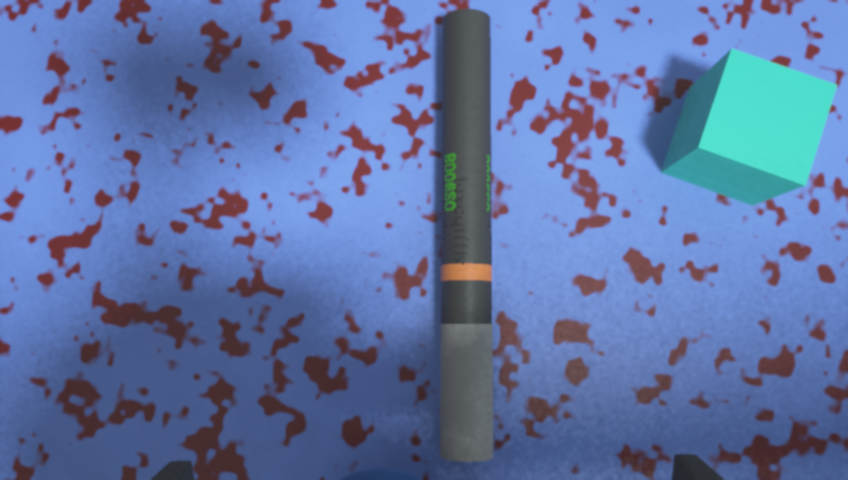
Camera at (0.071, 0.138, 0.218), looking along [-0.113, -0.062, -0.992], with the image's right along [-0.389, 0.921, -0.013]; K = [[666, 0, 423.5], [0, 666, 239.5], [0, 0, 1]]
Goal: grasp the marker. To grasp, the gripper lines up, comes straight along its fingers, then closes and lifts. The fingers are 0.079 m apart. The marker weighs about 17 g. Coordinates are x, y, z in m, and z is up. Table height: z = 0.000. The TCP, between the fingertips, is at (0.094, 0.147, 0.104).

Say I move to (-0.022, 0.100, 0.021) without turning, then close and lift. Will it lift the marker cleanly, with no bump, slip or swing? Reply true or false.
false

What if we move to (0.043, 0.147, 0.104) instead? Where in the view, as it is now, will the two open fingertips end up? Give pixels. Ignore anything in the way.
(318, 198) and (774, 190)

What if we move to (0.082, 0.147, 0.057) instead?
(284, 385) and (618, 380)

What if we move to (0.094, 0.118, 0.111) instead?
(11, 410) and (511, 403)

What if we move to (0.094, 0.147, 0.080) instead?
(236, 449) and (629, 444)
